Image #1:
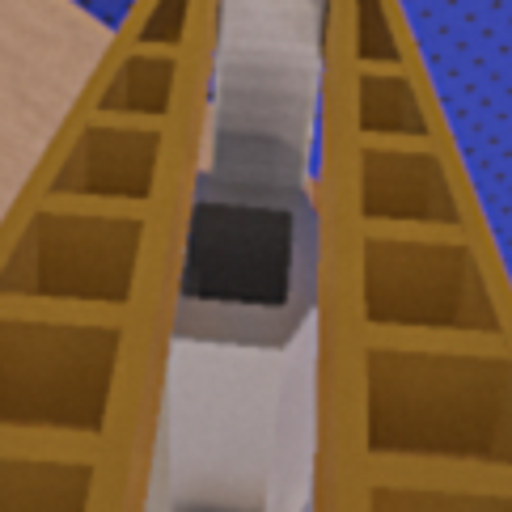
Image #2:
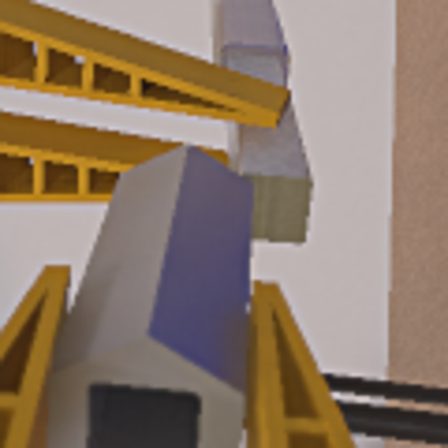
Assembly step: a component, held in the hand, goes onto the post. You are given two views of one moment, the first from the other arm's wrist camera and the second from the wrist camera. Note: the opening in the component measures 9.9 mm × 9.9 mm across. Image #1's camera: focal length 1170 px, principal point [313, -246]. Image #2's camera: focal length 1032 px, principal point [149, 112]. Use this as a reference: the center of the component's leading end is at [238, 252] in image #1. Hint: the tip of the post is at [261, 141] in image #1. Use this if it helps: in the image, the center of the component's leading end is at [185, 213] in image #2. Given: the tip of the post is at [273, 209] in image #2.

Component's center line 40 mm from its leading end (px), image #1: [224, 460]
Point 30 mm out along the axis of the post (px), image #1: [248, 290]
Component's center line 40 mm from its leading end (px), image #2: [151, 386]
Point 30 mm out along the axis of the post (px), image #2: [293, 329]
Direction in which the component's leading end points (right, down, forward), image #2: [0.11, -0.32, 0.94]
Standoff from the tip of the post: 0.7 mm
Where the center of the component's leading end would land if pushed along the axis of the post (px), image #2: [185, 210]
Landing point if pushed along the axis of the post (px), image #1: [239, 248]
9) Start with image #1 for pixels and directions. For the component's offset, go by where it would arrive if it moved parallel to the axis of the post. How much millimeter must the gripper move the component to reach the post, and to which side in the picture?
1.3 mm to the right
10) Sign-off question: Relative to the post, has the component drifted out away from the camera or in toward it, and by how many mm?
In toward the camera, 11.5 mm
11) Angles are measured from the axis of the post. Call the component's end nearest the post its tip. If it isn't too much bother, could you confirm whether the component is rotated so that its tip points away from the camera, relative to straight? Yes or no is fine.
Yes
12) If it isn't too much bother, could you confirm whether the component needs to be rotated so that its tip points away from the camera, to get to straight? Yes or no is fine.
No
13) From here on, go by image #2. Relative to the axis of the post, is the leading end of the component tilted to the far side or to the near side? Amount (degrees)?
Far side, 1°
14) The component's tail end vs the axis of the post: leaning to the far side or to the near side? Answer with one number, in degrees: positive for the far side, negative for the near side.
-1
